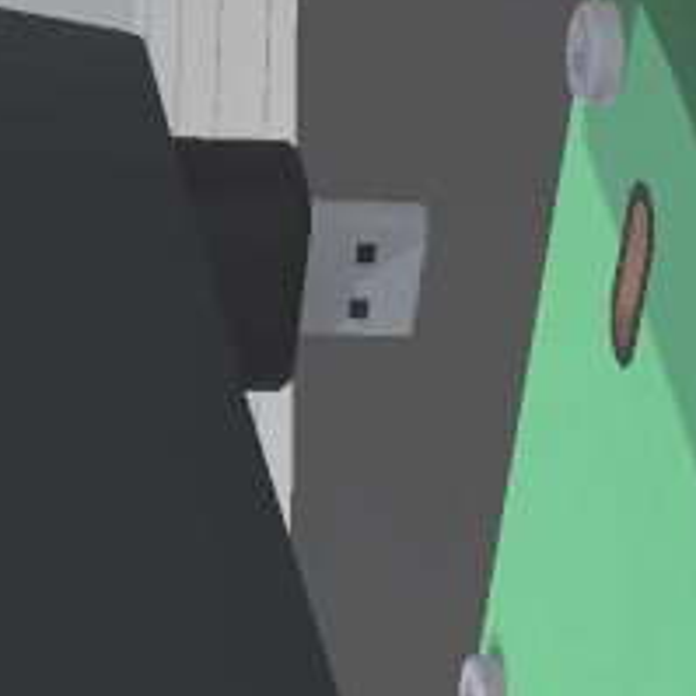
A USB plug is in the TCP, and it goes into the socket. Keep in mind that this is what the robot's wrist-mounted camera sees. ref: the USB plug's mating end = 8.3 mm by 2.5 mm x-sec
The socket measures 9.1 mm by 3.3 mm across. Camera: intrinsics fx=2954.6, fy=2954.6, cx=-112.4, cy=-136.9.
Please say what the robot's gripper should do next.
It's lined up and straight, so push it straight in.

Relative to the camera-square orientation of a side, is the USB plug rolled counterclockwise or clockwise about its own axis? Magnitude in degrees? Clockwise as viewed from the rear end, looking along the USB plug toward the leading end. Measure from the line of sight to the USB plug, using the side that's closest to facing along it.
Clockwise, 34°
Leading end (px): (419, 270)
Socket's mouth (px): (632, 274)
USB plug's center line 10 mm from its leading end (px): (238, 264)
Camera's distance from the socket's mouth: 17.0 cm
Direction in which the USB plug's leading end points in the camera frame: [1.00, 0.03, 0.02]

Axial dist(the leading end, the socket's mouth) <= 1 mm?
No
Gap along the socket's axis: 11.9 mm
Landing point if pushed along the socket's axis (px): (632, 276)
